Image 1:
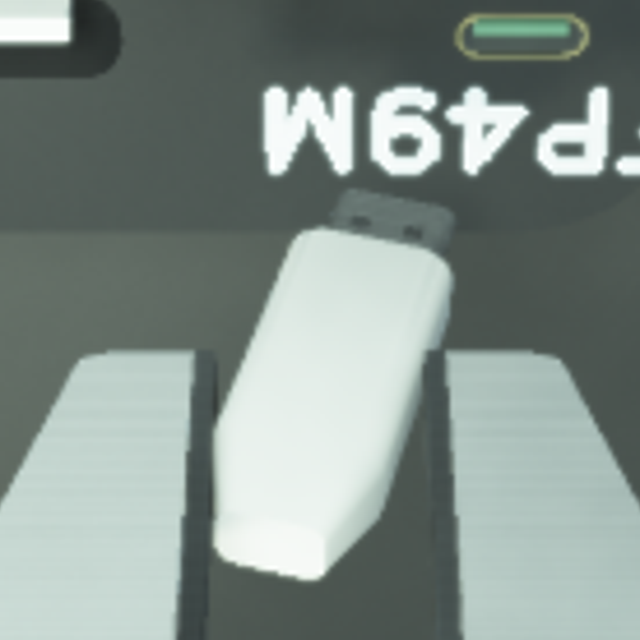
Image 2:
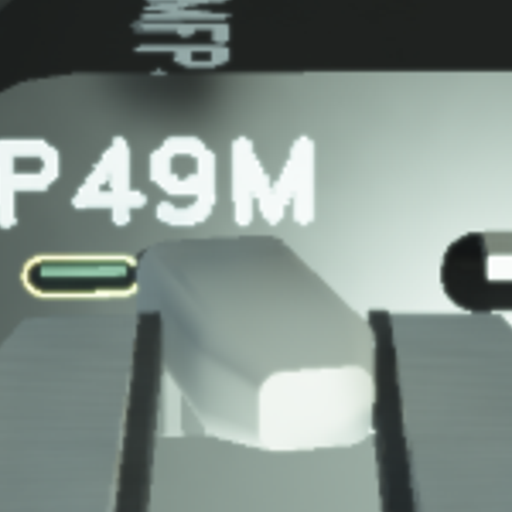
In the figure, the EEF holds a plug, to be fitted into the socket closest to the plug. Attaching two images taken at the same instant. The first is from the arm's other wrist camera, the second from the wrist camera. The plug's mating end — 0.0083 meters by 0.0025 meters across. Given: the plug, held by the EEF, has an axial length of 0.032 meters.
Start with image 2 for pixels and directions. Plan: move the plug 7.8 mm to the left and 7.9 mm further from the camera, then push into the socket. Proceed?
No. Tilt the plug's back end 14 degrees to the left and 10 degrees further from the camera, pivoting on its tip. Roll it 2 degrees anticlockwise, as seen from its back end. Then make that move, and push it straight in.
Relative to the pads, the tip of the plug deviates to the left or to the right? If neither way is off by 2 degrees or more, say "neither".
left
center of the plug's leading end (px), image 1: (398, 209)
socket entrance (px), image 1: (522, 36)
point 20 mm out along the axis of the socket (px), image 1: (539, 192)
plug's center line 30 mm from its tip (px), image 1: (278, 523)
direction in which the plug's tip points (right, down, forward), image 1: [0.26, -0.69, 0.68]
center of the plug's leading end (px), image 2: (189, 261)
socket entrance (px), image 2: (82, 275)
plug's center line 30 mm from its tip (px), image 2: (307, 398)
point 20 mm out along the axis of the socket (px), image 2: (59, 398)
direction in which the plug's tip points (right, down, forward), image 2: [-0.30, -0.15, 0.94]
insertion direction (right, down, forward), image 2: [-0.04, -0.30, 0.95]
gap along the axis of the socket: 12.0 mm
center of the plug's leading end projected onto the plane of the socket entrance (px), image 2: (194, 196)
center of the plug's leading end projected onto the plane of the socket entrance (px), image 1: (394, 116)
